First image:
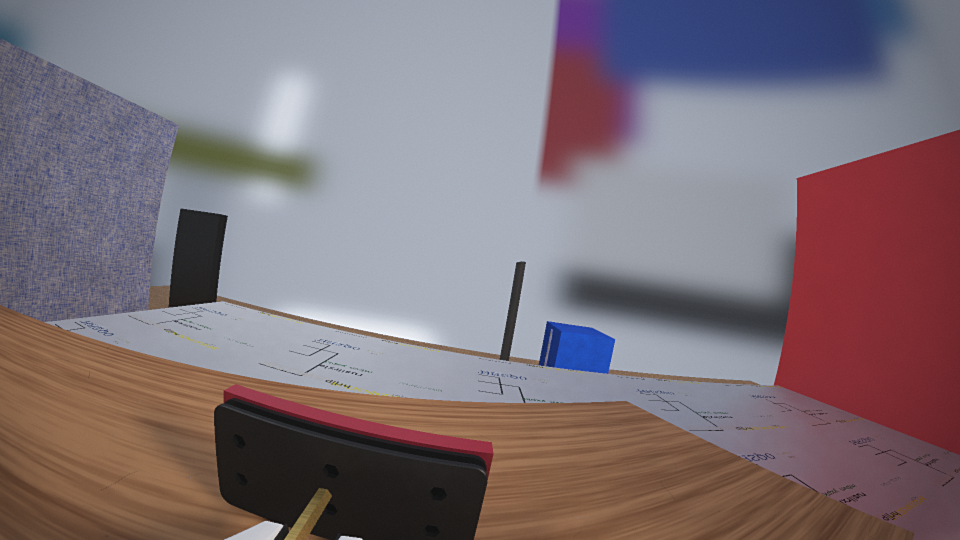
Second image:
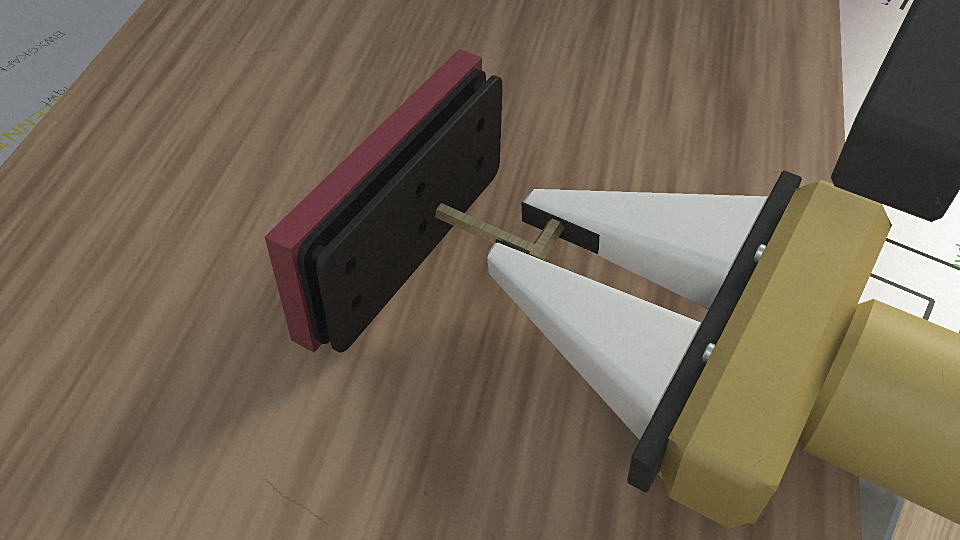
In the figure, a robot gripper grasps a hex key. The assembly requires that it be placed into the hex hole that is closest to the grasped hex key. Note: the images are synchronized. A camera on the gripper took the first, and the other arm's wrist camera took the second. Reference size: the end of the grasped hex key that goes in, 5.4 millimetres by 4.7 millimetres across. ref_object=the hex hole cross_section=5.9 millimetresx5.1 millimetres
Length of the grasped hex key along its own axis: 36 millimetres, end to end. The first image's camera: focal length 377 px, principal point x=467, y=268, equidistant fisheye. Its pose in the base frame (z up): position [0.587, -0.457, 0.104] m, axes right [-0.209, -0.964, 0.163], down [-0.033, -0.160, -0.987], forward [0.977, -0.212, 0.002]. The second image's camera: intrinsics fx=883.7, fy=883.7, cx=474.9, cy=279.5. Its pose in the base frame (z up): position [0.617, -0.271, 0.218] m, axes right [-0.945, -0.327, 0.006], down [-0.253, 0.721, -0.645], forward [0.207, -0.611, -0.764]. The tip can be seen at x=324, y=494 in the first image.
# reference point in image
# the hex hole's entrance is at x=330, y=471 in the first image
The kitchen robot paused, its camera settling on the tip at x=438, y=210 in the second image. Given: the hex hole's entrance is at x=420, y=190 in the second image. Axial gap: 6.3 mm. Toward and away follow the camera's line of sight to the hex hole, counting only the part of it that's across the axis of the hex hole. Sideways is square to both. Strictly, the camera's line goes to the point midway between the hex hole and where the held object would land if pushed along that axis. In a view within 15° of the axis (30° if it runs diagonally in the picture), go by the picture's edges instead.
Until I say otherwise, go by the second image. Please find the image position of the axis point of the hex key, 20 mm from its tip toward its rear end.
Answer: x=495, y=235
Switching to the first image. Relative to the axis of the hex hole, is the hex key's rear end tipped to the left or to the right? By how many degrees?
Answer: 0°
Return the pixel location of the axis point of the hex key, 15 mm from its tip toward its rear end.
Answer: x=307, y=520
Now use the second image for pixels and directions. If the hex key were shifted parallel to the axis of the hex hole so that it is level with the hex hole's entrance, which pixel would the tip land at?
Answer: x=421, y=202
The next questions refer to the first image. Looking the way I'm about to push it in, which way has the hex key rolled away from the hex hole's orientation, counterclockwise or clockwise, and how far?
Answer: Counterclockwise, 9°.
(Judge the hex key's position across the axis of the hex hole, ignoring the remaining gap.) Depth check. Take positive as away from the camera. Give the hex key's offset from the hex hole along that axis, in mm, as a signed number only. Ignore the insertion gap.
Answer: +5
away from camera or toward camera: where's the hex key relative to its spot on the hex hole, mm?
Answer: away from camera, 5 mm
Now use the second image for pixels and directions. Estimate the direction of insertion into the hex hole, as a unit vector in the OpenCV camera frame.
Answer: [-0.86, -0.40, 0.33]
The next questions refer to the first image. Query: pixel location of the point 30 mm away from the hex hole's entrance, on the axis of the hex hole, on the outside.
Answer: x=295, y=524
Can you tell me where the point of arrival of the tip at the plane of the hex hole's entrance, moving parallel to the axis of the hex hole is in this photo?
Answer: x=330, y=484
